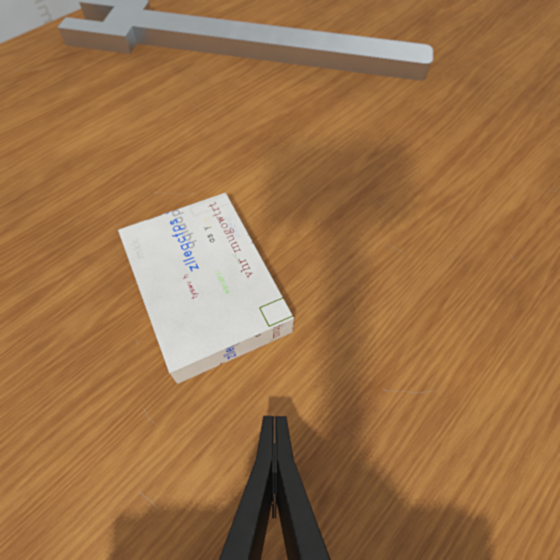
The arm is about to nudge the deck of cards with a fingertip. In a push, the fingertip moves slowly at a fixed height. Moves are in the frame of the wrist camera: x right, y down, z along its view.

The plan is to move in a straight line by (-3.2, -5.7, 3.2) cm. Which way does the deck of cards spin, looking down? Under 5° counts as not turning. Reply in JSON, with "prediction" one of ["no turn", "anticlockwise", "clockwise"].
{"prediction": "no turn"}
